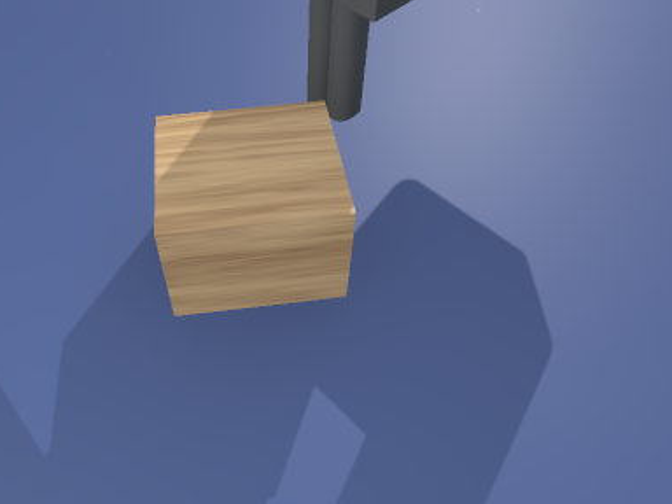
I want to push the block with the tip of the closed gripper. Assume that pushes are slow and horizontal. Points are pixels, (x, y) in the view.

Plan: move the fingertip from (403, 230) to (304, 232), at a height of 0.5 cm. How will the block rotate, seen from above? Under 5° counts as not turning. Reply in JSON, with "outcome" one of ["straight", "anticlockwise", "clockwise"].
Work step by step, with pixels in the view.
In the view, it goes mostly left.
The center of mass is at (250, 206). Projected to the push's height, it's at (252, 234).
The push's line passes through the center of mass.
Pushing left, through the center of mass, slides it with almost no turn.
Answer: {"outcome": "straight"}
